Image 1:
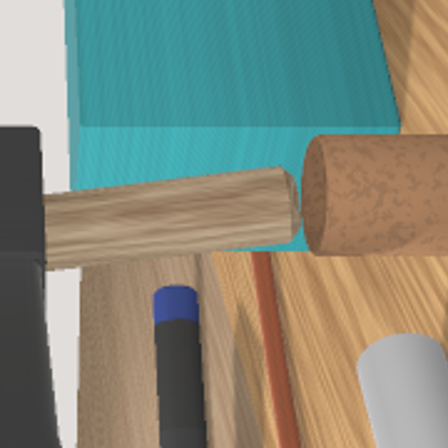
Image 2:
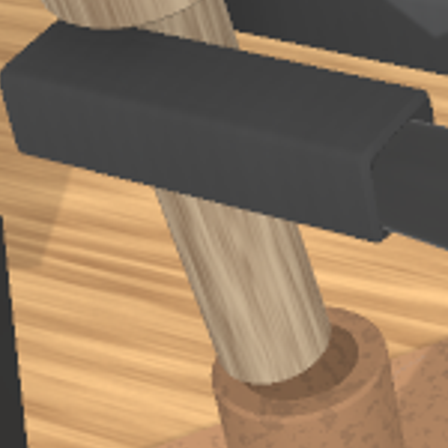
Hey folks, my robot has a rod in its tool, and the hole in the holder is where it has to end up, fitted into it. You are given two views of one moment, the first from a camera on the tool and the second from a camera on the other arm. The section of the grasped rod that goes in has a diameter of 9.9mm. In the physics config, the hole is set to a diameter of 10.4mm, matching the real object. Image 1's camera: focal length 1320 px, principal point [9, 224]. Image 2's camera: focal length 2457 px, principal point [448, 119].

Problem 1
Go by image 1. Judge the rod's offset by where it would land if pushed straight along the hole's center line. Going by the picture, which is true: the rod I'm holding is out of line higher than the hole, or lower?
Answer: lower
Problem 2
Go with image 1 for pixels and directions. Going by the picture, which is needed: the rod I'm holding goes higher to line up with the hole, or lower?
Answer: higher
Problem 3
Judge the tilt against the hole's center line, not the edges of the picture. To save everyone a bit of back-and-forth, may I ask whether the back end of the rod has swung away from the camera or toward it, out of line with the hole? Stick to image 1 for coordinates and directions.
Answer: Away
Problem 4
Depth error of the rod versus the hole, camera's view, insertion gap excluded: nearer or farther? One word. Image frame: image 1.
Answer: farther
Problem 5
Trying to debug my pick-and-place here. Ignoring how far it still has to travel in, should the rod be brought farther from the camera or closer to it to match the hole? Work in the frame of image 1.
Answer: Closer
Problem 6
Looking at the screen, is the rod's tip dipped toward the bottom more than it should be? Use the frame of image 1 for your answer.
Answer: No
